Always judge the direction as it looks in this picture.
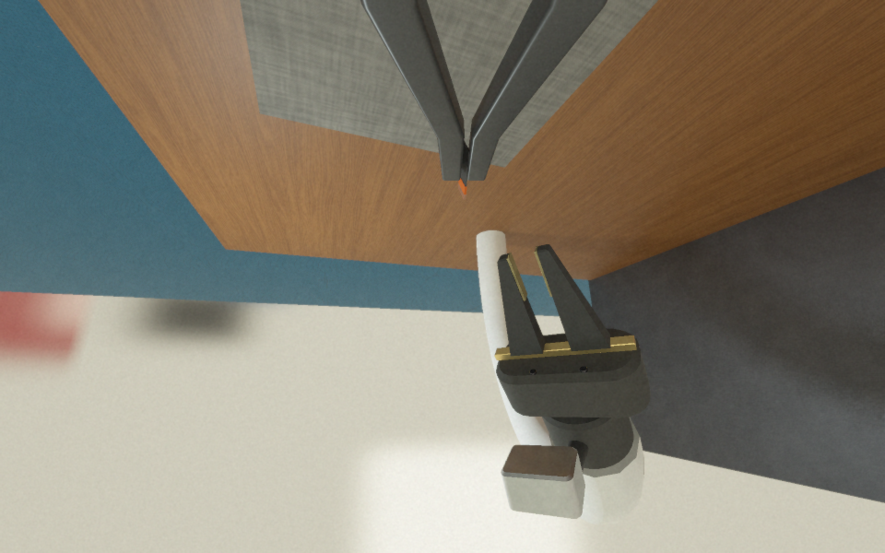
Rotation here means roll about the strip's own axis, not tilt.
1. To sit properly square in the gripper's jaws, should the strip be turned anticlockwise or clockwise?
clockwise
